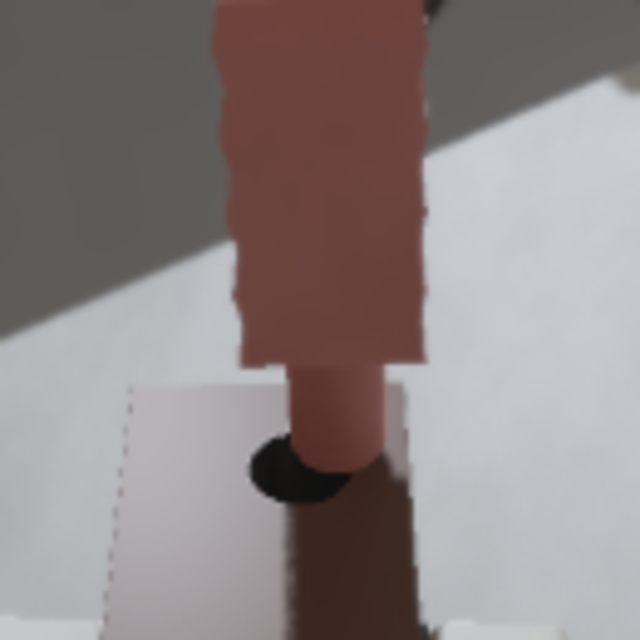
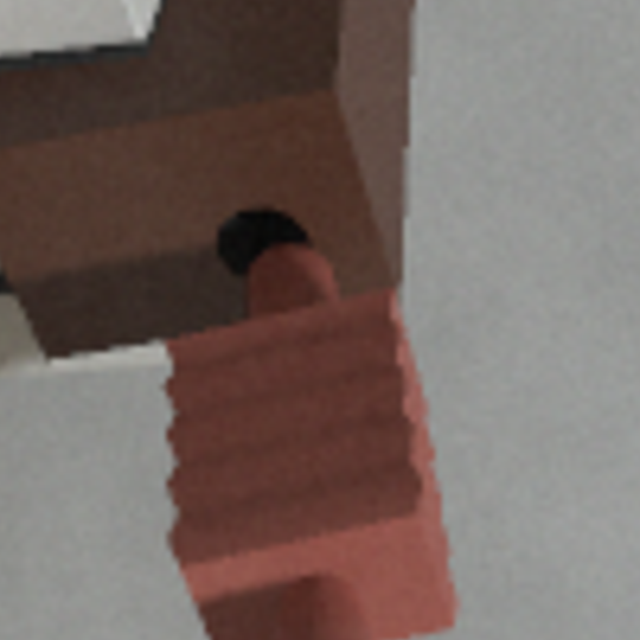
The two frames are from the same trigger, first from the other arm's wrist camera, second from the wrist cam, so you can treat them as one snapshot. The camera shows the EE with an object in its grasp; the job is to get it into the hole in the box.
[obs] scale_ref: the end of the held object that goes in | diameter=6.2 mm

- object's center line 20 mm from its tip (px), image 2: (306, 459)
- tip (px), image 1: (339, 448)

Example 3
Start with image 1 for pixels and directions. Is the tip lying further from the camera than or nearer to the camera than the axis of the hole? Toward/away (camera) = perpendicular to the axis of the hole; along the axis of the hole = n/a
further
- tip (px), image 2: (289, 275)
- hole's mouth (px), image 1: (300, 467)
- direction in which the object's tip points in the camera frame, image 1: [0.03, 0.81, 0.59]
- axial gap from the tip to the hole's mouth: 0.5 mm
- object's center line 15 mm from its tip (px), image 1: (330, 244)
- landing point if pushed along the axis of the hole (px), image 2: (289, 271)

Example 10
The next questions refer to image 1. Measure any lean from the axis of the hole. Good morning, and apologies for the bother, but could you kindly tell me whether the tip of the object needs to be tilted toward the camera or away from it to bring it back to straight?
Away

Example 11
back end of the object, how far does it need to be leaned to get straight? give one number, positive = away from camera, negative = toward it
-8°
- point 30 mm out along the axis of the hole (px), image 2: (225, 557)
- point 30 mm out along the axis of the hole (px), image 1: (287, 51)
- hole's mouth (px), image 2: (263, 246)
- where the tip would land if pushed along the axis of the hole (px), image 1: (339, 453)

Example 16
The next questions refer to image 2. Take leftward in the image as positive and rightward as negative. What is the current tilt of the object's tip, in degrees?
7°

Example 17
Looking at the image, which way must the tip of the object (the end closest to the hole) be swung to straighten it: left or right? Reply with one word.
right
